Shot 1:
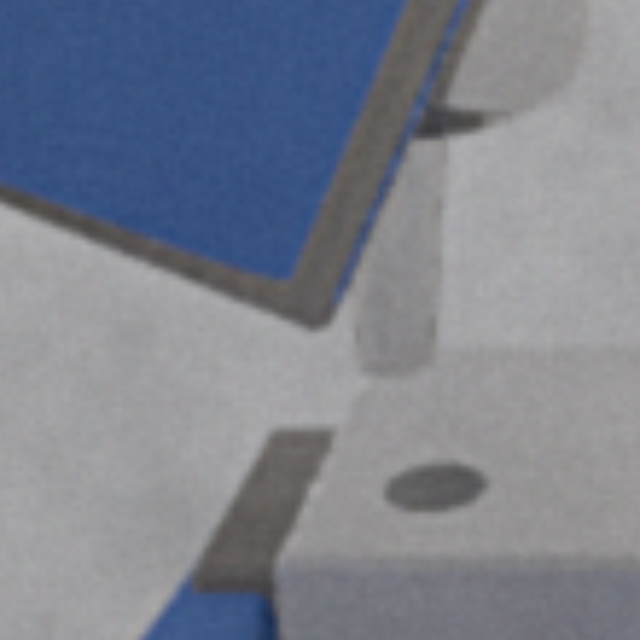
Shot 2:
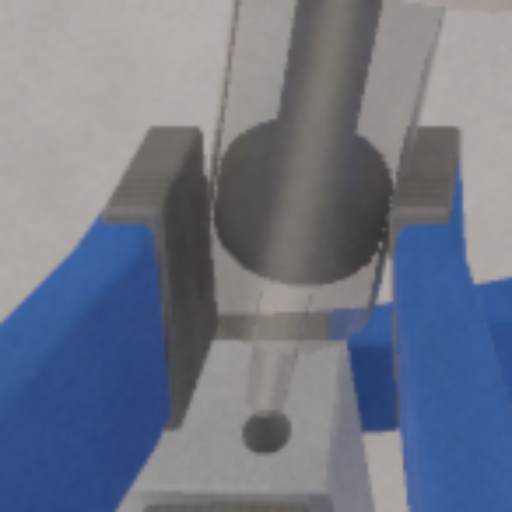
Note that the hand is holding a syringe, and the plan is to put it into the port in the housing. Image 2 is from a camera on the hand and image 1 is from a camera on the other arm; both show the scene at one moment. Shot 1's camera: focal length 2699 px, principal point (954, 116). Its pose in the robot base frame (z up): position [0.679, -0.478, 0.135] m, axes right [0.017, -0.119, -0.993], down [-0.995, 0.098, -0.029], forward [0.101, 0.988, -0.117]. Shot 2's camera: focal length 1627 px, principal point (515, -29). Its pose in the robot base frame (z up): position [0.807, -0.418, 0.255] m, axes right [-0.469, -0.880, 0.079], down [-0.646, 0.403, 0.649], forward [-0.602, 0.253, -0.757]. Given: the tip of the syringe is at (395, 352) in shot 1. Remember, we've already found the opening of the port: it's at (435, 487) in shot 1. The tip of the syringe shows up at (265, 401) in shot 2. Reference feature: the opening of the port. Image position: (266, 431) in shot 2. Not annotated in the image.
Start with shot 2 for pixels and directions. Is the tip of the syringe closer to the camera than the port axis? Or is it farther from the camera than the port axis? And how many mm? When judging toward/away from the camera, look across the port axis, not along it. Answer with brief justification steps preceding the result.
Shot 2: leading end at (265, 401), port at (266, 431)
Shot 1: leading end at (395, 352), port at (435, 487)
Let g be the gap along the axis, d the offset away from shot 2's camera, and s the offset to the right in shot 2
s ≈ 0.7 mm
In shot 2 it looks 3.1 mm out along the axis: 0.52 g + 0.86 d = 3.1
In shot 1 it looks 7.4 mm out along the axis: 0.88 g + 0.06 d - 0.47 s = 7.4
Solving: g = 8.9 mm, d = -1.8 mm
So: Closer, 1.8 mm

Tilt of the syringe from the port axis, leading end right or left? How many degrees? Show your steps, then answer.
Leading end at (265, 401)
50 mm back along its center line: (327, 69)
If it were straight, that would be at (192, 106)
The difference has a component of 140.6 px right
At about 11.2 px/mm, that's 140.6 / 11.2 = 12.6 mm
Its tail end leans asin(12.6 / 50) = 15° that way, so its leading end points left
So: Left, 15 degrees

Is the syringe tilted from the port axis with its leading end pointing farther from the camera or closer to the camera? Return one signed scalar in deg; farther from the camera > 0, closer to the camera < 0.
-2

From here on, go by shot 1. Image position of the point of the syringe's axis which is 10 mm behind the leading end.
(395, 203)

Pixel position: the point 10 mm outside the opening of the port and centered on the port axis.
(423, 324)

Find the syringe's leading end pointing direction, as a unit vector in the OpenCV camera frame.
[-0.12, 0.82, 0.56]

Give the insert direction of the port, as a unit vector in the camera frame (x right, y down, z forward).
[0.00, 0.93, 0.36]

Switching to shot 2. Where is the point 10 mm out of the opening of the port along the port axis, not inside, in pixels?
(255, 385)

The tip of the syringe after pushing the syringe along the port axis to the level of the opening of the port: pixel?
(275, 442)

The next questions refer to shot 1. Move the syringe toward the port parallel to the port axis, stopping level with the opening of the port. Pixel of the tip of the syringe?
(407, 497)
